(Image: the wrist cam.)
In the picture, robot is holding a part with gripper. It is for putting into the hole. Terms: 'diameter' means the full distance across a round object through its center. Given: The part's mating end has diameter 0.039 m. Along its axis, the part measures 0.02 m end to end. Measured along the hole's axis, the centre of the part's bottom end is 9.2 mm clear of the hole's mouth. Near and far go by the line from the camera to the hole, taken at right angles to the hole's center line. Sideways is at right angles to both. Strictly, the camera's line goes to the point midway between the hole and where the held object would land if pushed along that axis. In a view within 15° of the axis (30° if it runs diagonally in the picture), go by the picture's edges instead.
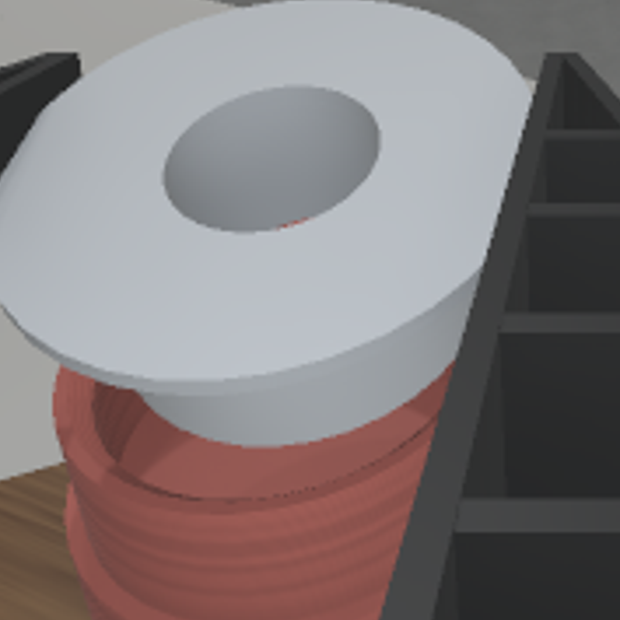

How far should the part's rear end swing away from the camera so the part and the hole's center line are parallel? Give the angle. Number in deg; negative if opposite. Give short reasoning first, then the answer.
If it were straight, the part would be seen about 53° from end-on
It's seen about 43° from end-on
Its rear end leans 53 - 43 = 10° closer to the camera, so its lower end points farther from the camera
Answer: 10

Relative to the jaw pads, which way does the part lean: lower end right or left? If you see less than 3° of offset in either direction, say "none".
none

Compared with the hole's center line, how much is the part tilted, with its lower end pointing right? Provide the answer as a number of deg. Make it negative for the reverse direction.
4

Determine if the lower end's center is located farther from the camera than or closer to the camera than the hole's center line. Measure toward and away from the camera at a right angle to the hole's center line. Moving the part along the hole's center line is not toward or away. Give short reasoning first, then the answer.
Lower end at [309, 286], hole at [284, 340]
Gap along the axis ≈ 9.2 mm
Pushed straight in, it lands at [319, 351]
Its miss has a component of 19.1 px closer to the camera
Scale that way ≈ 5.77 px/mm
Offset = 19.1 / 5.77 = 3.3 mm
Answer: Closer

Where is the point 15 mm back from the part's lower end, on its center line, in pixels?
[283, 188]

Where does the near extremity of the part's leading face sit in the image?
[339, 434]

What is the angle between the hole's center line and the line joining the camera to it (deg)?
51°

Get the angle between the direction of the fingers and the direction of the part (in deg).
70°

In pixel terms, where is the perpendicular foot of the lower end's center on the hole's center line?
[273, 275]

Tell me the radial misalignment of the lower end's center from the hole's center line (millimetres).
4.8 mm

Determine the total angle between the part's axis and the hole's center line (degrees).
11°
